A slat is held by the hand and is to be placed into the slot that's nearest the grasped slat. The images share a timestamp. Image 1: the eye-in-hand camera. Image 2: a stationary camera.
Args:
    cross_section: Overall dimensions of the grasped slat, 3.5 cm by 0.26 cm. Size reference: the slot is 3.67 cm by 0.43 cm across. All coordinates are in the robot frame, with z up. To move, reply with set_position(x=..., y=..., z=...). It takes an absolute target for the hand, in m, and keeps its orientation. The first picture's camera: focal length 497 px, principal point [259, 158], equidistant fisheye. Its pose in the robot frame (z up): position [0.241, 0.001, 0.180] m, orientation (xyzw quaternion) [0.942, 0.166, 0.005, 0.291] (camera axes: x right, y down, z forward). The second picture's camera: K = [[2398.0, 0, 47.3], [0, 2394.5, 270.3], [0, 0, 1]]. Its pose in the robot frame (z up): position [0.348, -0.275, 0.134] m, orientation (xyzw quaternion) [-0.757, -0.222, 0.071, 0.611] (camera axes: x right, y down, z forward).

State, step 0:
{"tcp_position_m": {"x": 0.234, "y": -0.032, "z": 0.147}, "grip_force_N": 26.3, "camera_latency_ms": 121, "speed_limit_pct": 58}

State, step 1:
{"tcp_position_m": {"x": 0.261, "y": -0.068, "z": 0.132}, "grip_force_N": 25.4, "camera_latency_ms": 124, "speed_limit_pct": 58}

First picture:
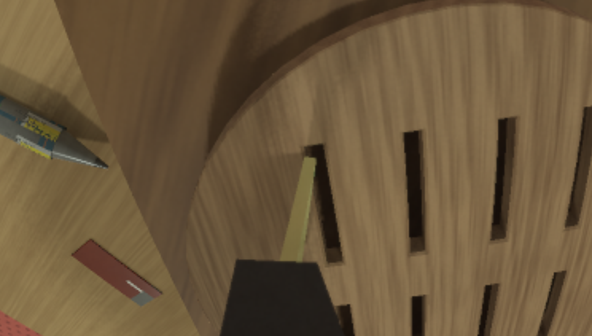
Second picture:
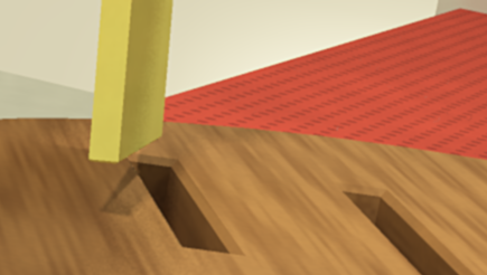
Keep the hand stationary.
set_position(x=0.261, y=-0.068, z=0.132)
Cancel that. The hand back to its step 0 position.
set_position(x=0.234, y=-0.032, z=0.147)
